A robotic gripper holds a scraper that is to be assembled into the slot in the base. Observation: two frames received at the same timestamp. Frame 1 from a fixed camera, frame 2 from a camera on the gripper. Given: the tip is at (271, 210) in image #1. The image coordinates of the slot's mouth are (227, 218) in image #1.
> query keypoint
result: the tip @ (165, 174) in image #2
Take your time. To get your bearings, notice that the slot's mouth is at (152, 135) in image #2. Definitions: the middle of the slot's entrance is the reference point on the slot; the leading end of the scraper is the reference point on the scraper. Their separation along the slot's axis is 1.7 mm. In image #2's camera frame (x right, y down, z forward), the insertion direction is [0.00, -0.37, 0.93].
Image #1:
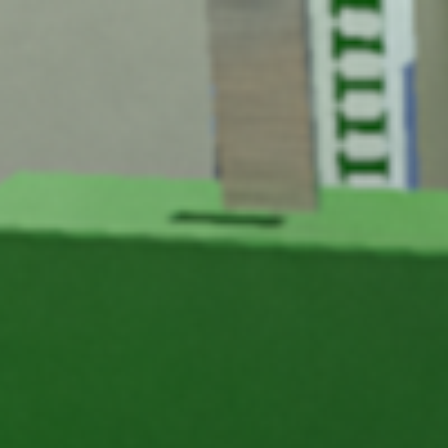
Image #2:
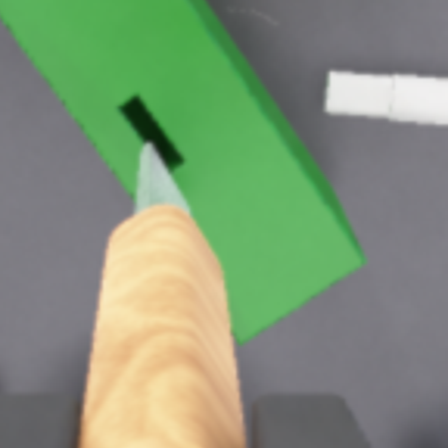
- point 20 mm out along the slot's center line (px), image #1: (218, 47)
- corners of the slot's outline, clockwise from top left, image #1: (166, 219), (178, 211), (288, 217), (277, 225)
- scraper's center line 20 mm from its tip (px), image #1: (259, 37)
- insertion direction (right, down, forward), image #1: [0.05, 0.90, 0.44]
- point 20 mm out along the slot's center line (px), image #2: (151, 162)
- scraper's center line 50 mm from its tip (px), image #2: (165, 247)
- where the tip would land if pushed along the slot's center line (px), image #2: (165, 172)
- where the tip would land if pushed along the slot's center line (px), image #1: (272, 224)
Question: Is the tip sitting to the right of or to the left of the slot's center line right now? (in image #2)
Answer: right
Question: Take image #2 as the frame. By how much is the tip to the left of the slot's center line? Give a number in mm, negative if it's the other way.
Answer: -2.2
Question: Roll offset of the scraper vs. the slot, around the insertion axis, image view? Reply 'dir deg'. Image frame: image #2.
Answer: cw 4
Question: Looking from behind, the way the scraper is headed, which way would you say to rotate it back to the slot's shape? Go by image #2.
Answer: Counterclockwise.
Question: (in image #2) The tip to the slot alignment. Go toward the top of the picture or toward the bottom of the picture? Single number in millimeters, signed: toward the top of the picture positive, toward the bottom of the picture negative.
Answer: 6.2
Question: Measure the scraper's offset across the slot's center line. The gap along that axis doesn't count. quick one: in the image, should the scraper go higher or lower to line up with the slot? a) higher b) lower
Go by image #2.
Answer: a
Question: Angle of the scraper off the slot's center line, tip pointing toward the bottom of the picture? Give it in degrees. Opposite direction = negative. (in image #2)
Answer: 2
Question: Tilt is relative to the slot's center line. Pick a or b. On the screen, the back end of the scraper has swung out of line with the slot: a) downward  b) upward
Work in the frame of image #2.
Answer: b
